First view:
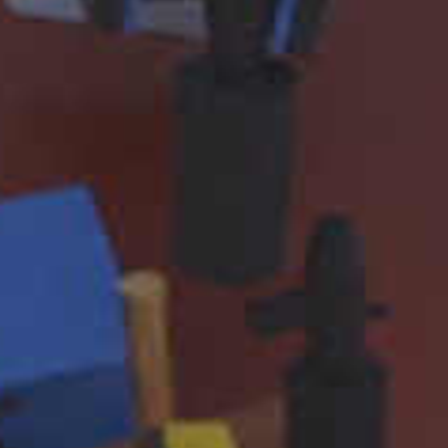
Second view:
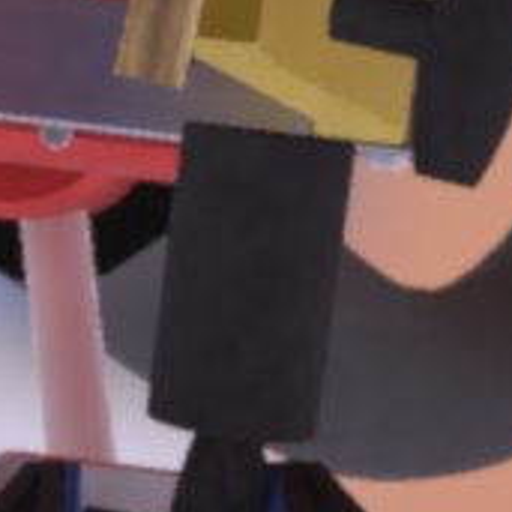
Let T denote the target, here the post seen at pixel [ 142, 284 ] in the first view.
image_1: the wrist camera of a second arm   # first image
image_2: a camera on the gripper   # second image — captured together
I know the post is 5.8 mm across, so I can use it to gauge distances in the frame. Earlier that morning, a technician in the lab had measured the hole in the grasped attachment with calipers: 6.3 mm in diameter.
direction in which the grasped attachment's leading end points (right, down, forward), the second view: [0.13, -0.99, -0.10]
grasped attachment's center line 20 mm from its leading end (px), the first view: (235, 108)
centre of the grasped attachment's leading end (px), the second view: (270, 131)
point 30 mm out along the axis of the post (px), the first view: (118, 54)
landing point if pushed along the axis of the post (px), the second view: (274, 111)
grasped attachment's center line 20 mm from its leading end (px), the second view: (238, 369)
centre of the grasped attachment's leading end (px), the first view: (227, 259)
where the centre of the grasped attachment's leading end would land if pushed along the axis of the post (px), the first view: (228, 271)
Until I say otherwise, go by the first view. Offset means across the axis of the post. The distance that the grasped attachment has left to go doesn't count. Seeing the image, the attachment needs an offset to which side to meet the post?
The left
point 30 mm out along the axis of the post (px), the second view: (66, 426)
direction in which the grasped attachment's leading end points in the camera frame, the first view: [0.01, 0.88, 0.48]
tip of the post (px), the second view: (148, 80)
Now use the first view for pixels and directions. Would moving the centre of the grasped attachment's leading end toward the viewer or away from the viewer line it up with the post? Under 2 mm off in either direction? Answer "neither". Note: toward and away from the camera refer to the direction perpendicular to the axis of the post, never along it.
neither
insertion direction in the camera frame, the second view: [0.23, -0.97, -0.11]
